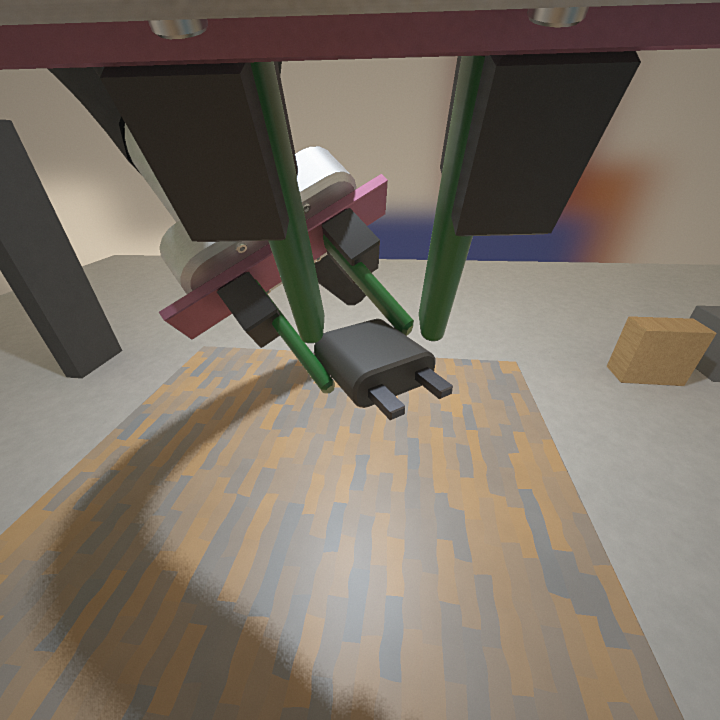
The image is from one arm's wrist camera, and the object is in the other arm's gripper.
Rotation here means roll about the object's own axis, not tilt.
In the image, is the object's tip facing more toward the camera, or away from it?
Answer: toward
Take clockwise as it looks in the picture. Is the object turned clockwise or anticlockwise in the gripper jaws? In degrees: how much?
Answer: clockwise, 23°
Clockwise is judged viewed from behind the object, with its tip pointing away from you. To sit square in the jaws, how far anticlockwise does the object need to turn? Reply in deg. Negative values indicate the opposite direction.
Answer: -23
